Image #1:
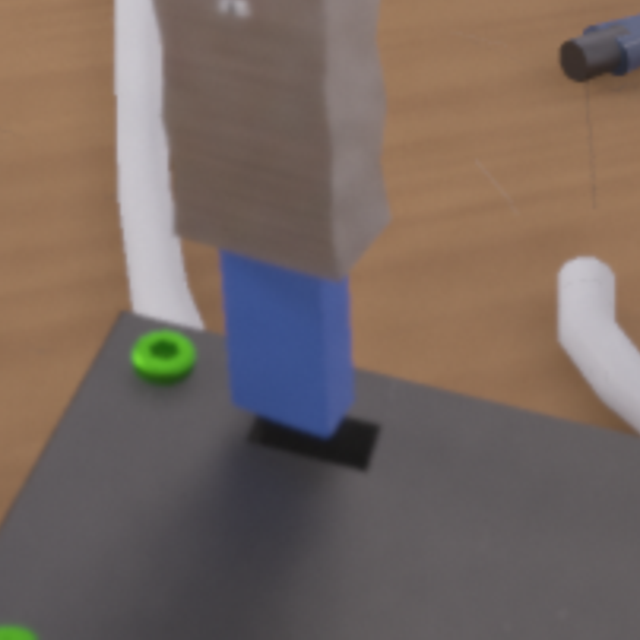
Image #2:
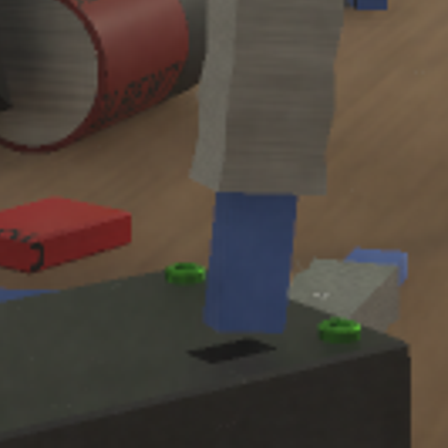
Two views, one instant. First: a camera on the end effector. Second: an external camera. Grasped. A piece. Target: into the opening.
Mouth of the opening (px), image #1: (314, 433)
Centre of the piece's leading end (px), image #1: (292, 405)
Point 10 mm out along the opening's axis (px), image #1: (324, 324)
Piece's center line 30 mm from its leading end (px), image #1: (269, 41)
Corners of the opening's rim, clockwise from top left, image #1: (264, 394), (382, 424), (367, 473), (244, 441)
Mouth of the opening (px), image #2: (231, 350)
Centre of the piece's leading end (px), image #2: (243, 328)
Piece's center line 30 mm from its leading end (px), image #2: (270, 53)
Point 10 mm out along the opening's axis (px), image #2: (230, 259)
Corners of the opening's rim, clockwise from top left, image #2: (183, 352), (250, 337), (278, 348), (211, 364)
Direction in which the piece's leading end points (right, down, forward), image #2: [-0.10, 0.99, -0.04]
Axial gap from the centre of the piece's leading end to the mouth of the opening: 0.2 cm
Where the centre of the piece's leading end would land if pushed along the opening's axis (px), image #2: (243, 347)
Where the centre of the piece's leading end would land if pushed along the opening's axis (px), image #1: (290, 427)
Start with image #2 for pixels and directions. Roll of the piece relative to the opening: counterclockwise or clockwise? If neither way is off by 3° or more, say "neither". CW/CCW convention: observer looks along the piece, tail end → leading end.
Clockwise
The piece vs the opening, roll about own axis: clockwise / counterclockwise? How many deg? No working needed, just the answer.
Clockwise, 13°
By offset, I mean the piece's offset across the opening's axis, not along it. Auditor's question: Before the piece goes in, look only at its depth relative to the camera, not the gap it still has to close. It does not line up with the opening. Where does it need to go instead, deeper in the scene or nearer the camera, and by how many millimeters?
Nearer the camera, 1 mm
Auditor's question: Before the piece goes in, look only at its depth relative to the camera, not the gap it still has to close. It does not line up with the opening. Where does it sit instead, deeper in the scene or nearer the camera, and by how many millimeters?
Deeper in the scene, 1 mm
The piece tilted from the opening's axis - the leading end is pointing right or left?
Left
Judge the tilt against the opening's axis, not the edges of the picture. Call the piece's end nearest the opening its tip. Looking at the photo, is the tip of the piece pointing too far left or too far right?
It's pointing too far left.
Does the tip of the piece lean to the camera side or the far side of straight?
It leans to the camera side, by 4°.
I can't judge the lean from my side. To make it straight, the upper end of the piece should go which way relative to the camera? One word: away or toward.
toward
